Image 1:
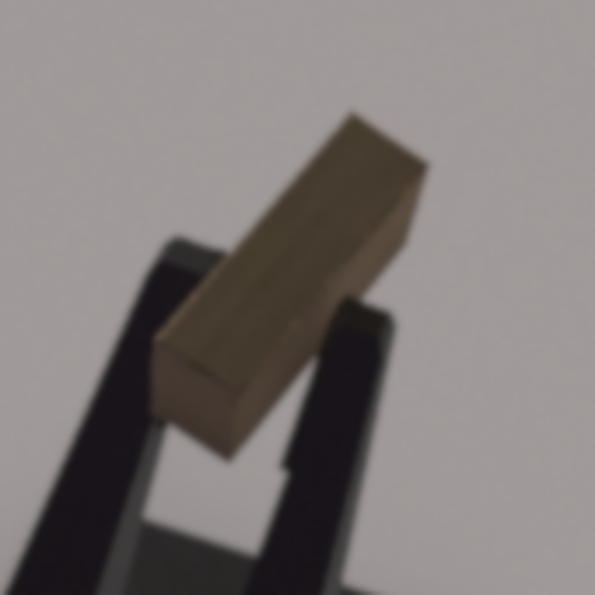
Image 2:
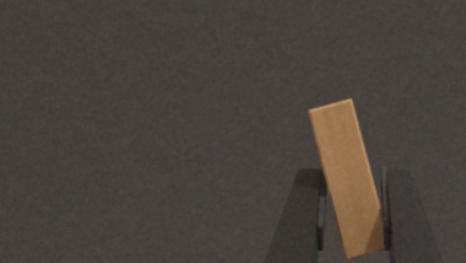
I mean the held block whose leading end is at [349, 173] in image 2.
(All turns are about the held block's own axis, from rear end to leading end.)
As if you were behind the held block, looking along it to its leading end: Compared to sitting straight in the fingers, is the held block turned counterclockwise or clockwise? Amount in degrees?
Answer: 15 deg counterclockwise
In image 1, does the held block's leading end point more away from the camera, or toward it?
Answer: Toward
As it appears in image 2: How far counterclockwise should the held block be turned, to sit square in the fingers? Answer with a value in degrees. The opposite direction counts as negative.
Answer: -15
